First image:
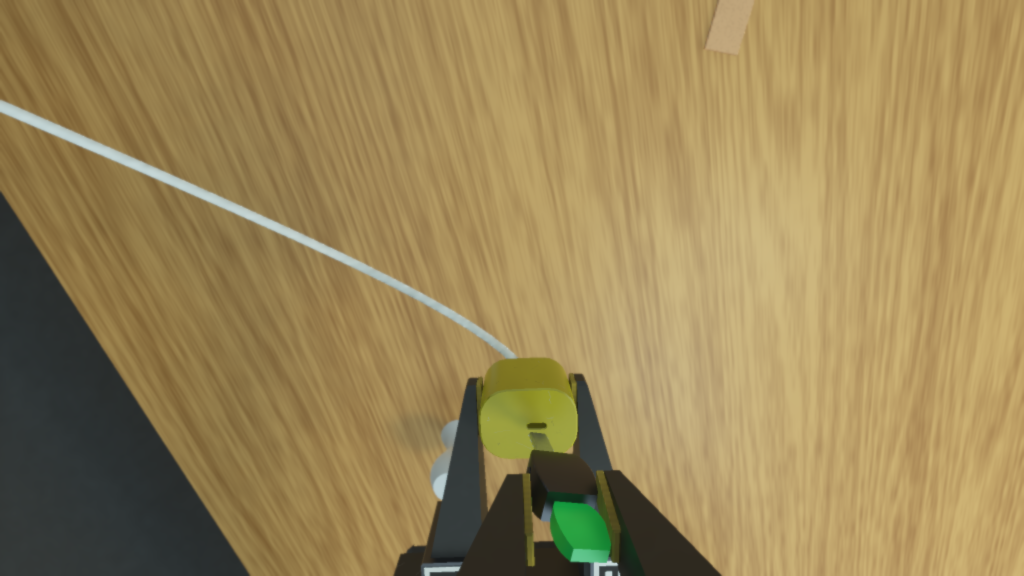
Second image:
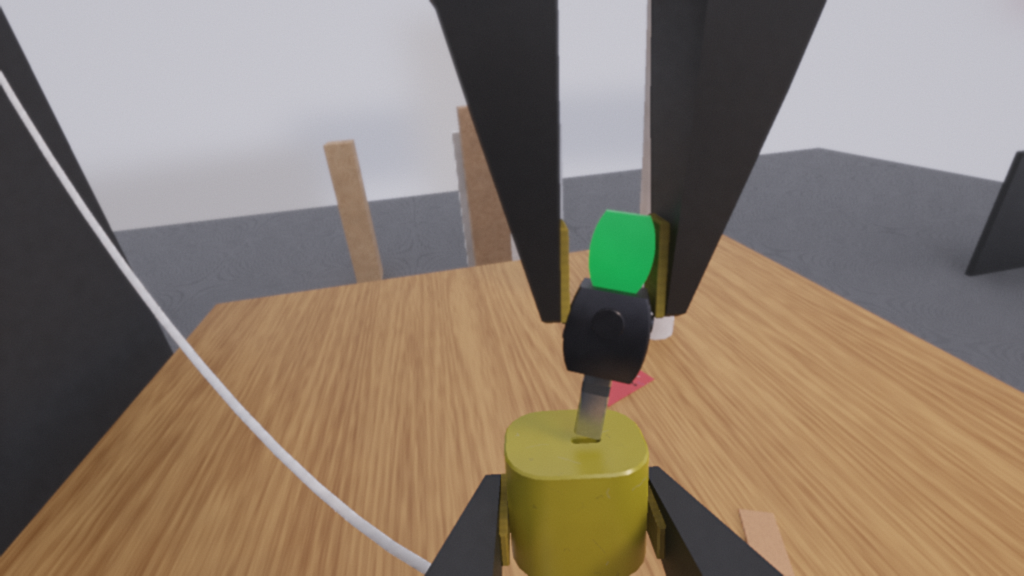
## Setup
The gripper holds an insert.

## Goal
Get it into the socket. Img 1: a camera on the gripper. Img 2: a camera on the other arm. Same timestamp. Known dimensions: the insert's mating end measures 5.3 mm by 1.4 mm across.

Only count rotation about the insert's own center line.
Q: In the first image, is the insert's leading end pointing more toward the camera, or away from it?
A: Away
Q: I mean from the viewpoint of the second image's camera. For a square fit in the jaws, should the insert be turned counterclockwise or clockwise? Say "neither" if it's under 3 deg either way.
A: Counterclockwise
